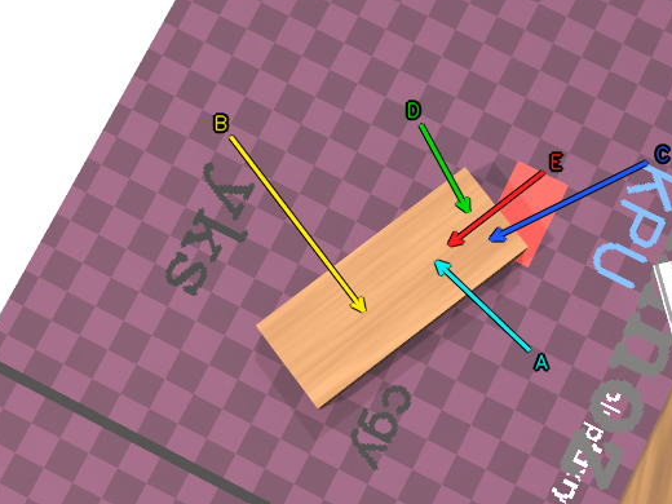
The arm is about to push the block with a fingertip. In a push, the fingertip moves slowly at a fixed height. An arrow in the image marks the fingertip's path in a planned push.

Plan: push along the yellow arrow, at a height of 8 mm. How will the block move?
It slides, and turns counterclockwise by about 30° (seen from above).
